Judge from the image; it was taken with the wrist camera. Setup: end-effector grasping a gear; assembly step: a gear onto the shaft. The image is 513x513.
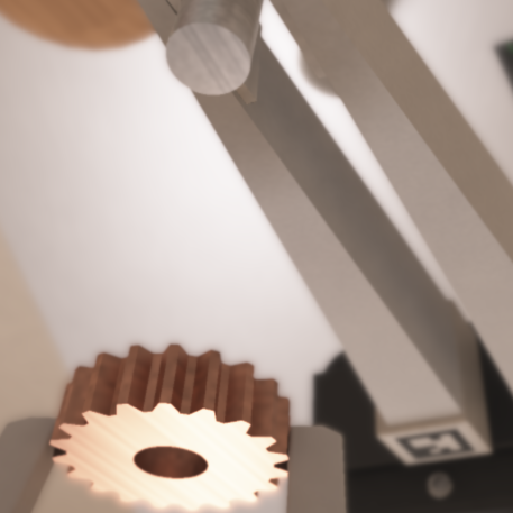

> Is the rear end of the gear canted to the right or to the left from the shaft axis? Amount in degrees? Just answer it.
right, 2.9°
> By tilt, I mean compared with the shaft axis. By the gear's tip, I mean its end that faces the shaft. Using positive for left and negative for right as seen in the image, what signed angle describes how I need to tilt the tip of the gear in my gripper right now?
-2.9°
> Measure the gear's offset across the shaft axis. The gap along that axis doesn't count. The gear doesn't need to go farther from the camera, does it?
No, it doesn't.
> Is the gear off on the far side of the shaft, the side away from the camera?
Yes
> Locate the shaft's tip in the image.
(207, 60)
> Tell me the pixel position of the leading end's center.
(179, 406)
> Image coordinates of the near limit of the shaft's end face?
(214, 24)
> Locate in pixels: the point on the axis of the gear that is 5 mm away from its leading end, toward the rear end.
(173, 445)
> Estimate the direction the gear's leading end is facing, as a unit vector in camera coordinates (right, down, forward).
[0.03, -0.73, 0.68]
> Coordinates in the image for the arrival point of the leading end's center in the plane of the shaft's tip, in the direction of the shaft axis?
(192, 343)
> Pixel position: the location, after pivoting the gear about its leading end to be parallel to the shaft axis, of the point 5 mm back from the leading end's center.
(171, 445)
